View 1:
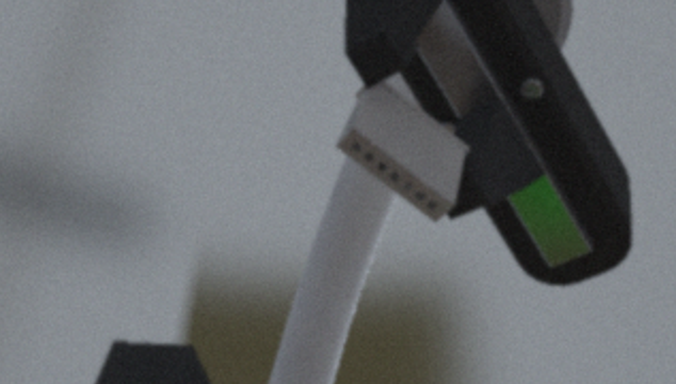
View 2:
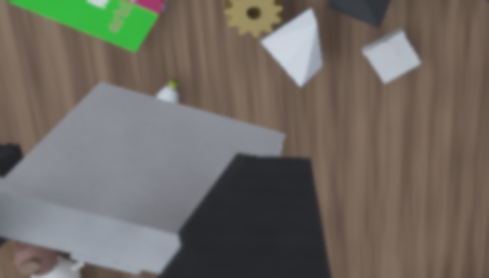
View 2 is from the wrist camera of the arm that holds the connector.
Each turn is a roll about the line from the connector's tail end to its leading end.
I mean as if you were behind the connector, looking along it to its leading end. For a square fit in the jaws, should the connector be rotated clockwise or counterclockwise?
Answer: Counterclockwise

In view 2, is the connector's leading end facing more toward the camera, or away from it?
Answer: Away
